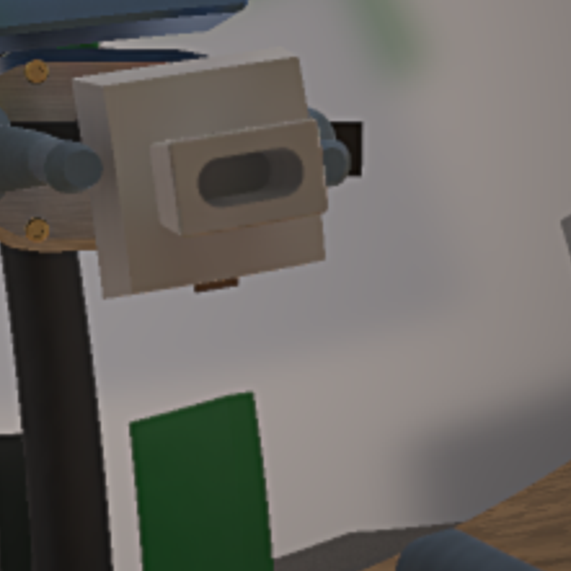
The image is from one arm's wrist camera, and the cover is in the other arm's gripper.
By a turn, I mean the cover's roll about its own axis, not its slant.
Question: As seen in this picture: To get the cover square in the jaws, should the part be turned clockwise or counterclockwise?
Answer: clockwise
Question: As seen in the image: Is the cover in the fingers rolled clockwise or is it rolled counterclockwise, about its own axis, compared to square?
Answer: counterclockwise
